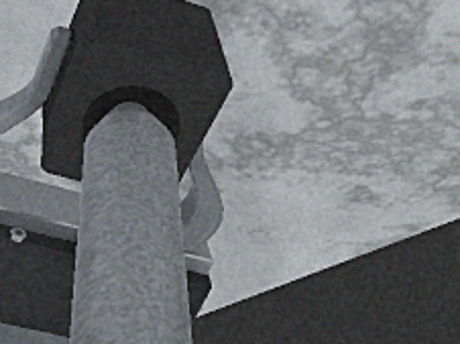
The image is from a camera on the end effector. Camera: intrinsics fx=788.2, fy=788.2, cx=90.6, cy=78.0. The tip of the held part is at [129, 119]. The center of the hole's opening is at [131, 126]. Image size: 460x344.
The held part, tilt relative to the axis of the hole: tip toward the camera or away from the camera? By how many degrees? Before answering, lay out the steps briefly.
Tip at [129, 119]
50 mm back along its center line: [130, 264]
If it were straight, that would be at [146, 269]
The difference has a component of 5.4 px toward the camera
At about 3.56 px/mm, that's 5.4 / 3.56 = 1.5 mm
Its rear end leans asin(1.5 / 50) = 2° that way, so its tip points away from the camera
=> away, 2°
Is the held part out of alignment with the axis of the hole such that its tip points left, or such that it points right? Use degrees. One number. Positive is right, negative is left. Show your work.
Tip at [129, 119]
50 mm back along its center line: [130, 264]
If it were straight, that would be at [146, 269]
The difference has a component of 15.1 px left
At about 5.07 px/mm, that's 15.1 / 5.07 = 3.0 mm
Its rear end leans asin(3.0 / 50) = 3° that way, so its tip points right
=> 3
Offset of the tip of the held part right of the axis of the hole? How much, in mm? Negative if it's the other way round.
-0.1
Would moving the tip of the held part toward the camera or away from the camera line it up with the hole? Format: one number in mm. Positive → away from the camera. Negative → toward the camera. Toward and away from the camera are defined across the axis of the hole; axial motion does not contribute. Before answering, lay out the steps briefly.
Tip at [129, 119], hole at [131, 126]
Gap along the axis ≈ 6.6 mm
Pushed straight in, it lands at [127, 104]
Its miss has a component of 23.0 px toward the camera
Scale that way ≈ 3.11 px/mm
Offset = 23.0 / 3.11 = 7.4 mm
=> 7.4
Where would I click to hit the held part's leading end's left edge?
[109, 120]
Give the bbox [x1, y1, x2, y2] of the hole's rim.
[81, 85, 180, 165]
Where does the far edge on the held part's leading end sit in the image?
[131, 135]
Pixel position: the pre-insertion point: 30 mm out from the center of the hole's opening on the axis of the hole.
[139, 204]
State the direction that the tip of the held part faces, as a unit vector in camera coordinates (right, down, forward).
[0.04, -0.53, 0.85]
